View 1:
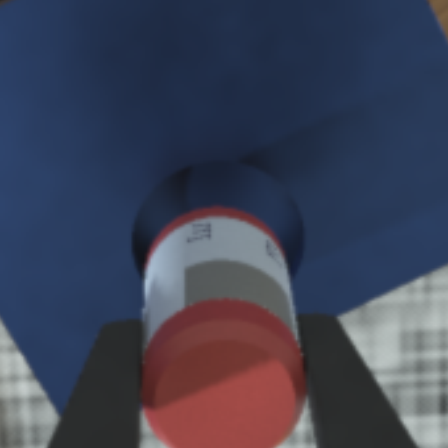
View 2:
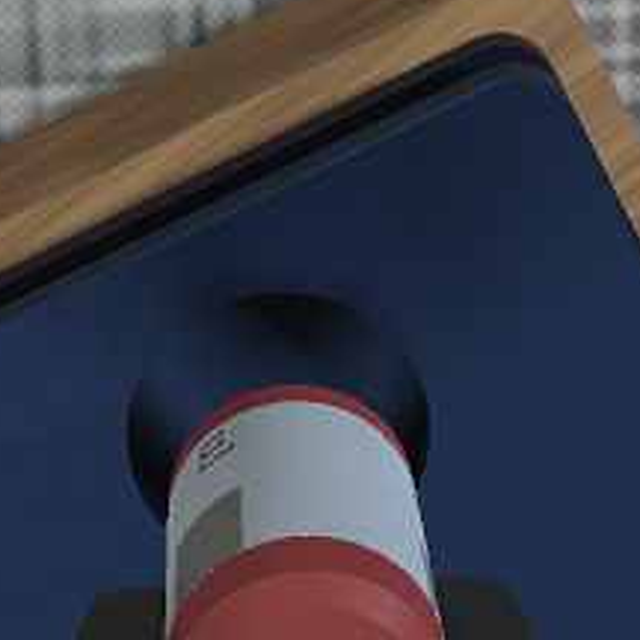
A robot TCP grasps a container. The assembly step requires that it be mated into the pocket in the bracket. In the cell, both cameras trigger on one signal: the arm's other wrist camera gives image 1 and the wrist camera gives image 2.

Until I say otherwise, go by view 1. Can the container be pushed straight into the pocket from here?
Yes. It's lined up and straight, so slide it straight in.
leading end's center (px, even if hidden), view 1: [215, 265]
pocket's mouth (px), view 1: [218, 241]
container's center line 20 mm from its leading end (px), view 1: [220, 332]
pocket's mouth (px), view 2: [278, 434]
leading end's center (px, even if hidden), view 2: [290, 488]
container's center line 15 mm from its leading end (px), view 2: [297, 570]
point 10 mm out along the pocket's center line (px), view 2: [282, 484]
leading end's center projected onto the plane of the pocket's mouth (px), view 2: [287, 441]
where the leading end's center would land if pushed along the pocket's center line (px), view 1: [213, 238]
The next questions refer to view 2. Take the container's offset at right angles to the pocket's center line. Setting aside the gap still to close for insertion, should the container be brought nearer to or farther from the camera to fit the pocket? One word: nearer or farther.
nearer
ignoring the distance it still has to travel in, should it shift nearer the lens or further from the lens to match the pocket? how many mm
nearer the lens, 0.8 mm
